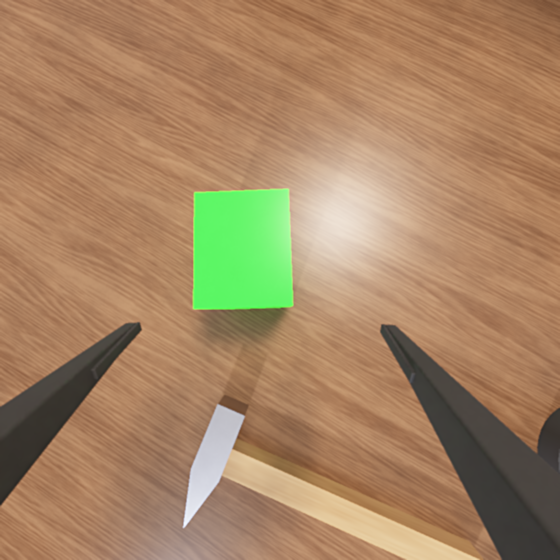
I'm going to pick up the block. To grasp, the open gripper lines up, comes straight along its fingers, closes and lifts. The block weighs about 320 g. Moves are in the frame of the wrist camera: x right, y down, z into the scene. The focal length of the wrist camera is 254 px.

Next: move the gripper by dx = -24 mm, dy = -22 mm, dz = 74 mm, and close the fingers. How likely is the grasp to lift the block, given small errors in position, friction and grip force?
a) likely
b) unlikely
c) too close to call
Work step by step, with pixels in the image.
Open fingertips: (165, 275) and (304, 275)
Their height above the table: 59 mm
Way in: clear.
The fingers overlap it by 29 mm from their tips.
Width at the pads: 60 mm
Once gripped, the pads press on it head-on.
Weight: about 320 g
Center of mass: (250, 260)
The pads can hold that.
Answer: a

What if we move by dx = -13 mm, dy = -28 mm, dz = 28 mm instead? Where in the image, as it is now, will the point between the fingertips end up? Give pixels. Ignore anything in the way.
(238, 263)

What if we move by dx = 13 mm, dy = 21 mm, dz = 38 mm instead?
(288, 351)

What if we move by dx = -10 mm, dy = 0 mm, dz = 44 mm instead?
(248, 312)

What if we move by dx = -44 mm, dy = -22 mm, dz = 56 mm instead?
(197, 276)

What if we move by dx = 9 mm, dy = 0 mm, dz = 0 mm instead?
(281, 326)

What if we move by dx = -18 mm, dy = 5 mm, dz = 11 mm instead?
(222, 333)

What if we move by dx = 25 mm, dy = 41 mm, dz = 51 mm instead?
(307, 378)

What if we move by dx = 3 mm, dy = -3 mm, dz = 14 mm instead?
(269, 313)
